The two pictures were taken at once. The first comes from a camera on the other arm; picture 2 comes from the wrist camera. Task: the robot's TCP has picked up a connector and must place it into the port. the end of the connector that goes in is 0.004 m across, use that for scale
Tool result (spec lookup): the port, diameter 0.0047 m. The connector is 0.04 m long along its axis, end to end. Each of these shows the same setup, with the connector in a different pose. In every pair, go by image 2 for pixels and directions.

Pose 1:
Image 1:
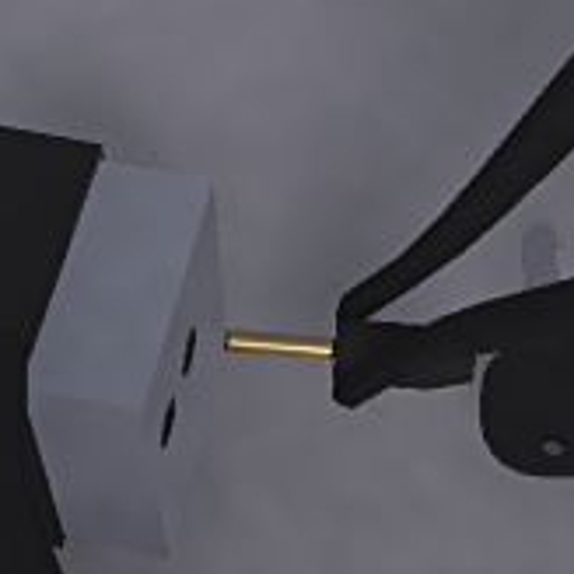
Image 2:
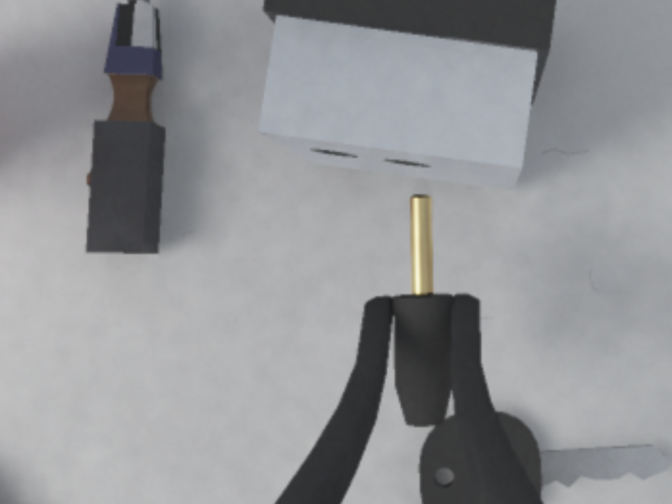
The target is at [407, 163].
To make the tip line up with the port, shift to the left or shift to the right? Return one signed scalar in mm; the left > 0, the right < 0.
3.2
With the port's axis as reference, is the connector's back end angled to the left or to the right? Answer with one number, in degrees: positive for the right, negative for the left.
9
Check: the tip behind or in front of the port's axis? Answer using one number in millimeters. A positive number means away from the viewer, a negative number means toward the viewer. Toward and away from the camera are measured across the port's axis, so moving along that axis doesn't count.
-0.6
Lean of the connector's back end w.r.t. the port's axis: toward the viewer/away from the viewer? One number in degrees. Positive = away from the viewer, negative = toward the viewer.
2

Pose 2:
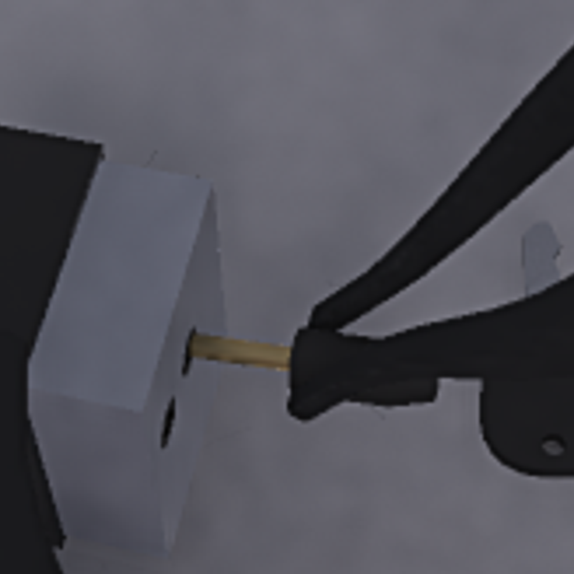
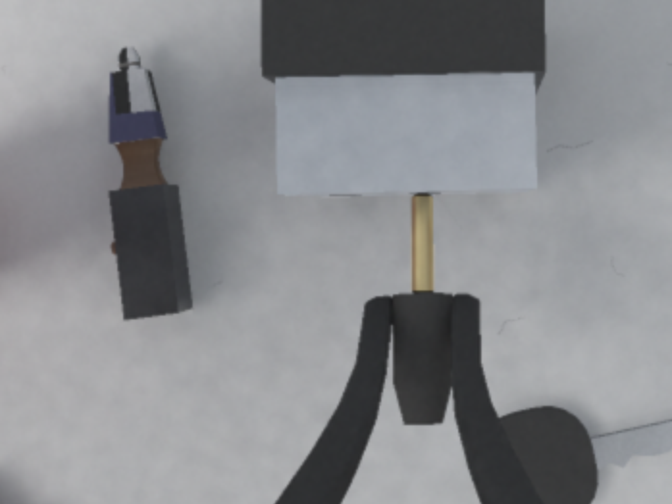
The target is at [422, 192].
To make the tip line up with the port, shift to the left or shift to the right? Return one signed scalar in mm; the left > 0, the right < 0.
-0.1
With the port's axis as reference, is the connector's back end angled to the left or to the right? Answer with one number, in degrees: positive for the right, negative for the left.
-1
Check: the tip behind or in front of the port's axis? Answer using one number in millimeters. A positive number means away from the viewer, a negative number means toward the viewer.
-2.3
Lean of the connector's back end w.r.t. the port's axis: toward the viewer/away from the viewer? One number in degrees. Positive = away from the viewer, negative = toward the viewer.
-8

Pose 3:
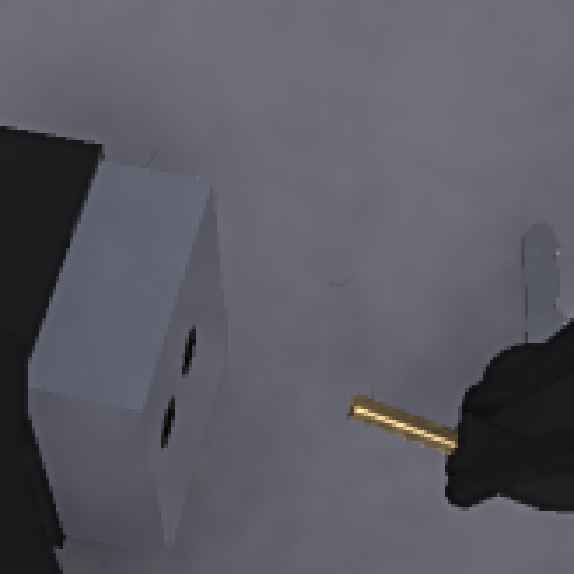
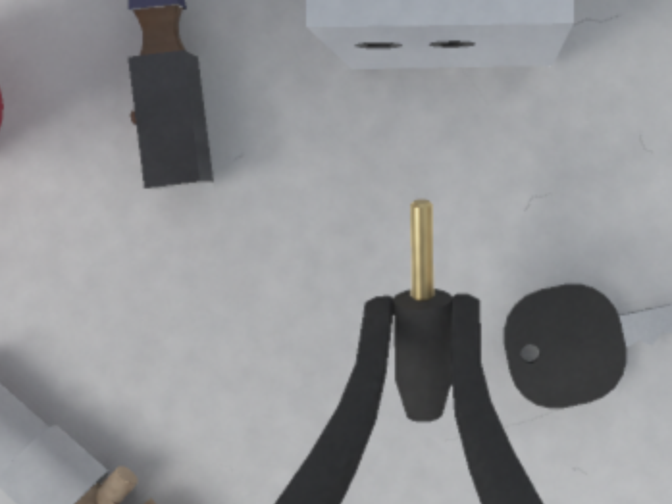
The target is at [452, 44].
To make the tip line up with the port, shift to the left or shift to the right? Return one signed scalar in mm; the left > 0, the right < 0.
-6.0
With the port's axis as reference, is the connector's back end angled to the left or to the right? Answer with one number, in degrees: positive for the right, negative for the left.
0
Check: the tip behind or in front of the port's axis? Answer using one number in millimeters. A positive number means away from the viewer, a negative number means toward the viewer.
-4.3
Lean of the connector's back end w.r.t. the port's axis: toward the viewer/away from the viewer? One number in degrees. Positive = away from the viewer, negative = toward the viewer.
16
